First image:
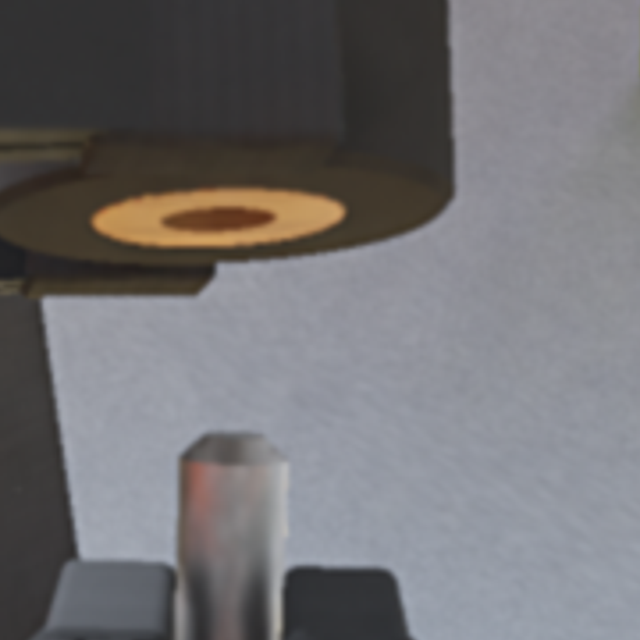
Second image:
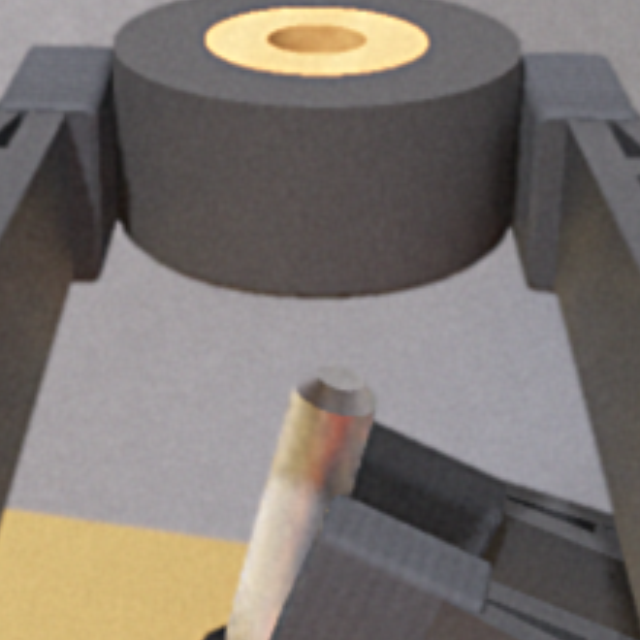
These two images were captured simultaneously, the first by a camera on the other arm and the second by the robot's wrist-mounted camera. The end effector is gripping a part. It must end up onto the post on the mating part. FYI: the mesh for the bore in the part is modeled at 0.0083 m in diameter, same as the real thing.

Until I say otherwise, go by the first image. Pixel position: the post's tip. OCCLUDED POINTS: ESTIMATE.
(233, 435)

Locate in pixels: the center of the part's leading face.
(218, 219)

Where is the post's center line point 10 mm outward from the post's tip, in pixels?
(238, 287)

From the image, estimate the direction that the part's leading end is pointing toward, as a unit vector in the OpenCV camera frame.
[0.04, 1.00, -0.01]

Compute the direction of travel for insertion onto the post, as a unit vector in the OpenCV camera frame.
[-0.02, 0.98, 0.21]

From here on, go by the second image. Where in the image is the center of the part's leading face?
(313, 216)

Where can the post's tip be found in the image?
(340, 377)

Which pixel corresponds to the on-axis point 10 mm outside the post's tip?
(368, 277)

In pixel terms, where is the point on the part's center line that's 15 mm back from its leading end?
(316, 48)

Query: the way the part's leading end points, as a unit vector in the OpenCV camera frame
[0.00, 0.93, 0.36]

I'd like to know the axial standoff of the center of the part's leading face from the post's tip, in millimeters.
14.4 mm

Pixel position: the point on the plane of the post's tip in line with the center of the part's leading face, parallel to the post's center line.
(273, 364)

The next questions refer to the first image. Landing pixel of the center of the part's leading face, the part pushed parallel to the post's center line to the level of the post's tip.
(212, 425)

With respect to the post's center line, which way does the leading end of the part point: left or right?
right

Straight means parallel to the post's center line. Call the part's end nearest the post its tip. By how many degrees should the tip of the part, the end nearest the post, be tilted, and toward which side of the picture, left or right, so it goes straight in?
4° to the left

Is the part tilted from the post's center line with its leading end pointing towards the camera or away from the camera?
towards

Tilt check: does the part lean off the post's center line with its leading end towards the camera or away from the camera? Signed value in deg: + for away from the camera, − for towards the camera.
-13

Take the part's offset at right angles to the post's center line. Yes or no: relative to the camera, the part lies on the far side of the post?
Yes

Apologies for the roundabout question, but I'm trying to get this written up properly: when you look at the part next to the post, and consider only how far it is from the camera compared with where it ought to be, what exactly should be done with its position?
Move it closer to the camera

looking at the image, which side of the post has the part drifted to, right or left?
left

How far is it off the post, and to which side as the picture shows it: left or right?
1.5 mm to the left
